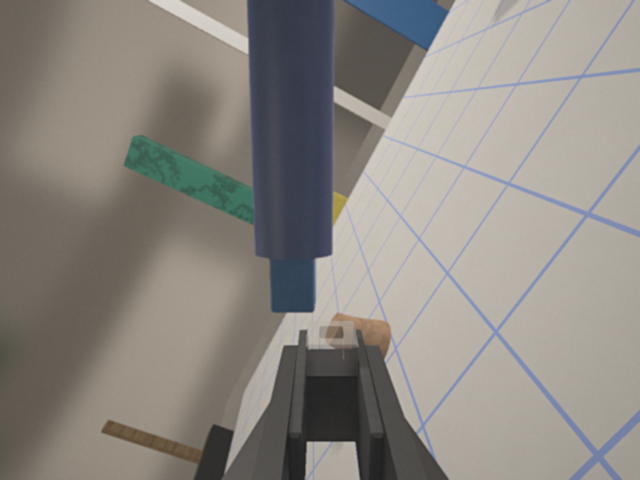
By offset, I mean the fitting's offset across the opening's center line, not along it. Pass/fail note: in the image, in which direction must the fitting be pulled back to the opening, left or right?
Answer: Right
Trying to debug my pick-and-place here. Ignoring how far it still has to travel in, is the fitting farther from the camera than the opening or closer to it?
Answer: Closer
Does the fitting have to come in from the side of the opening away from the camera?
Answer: No
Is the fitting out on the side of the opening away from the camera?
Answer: No
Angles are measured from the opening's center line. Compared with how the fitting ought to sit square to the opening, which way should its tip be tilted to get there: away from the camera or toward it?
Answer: Away from the camera
